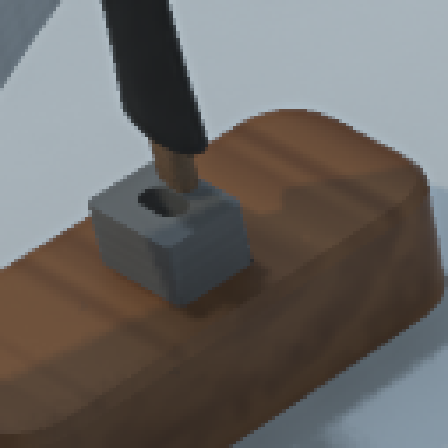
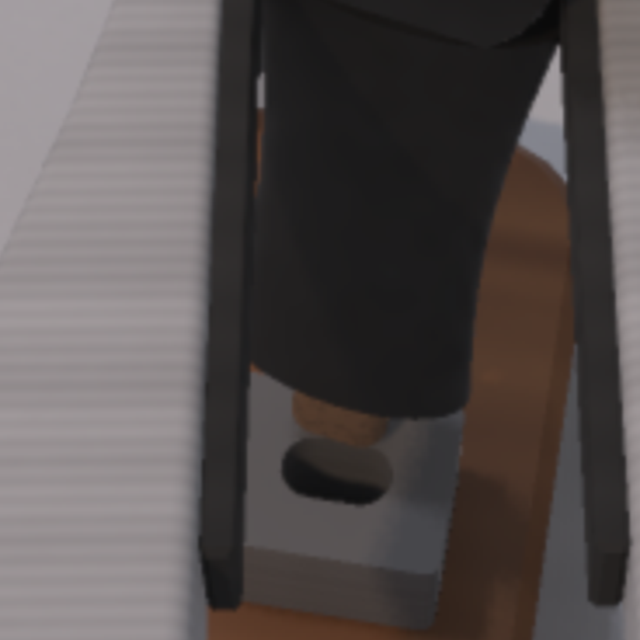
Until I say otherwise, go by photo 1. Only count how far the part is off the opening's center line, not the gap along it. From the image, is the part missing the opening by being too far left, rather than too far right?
No

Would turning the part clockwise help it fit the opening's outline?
No.

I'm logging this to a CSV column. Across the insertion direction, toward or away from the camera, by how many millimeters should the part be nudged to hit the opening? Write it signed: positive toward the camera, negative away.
1.6

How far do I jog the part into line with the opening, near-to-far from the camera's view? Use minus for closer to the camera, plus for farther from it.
-1.6 mm

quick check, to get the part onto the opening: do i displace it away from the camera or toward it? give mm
toward the camera, 1.6 mm

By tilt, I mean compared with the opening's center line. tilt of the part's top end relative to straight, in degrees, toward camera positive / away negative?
+5°

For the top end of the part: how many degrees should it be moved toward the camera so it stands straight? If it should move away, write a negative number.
-5°
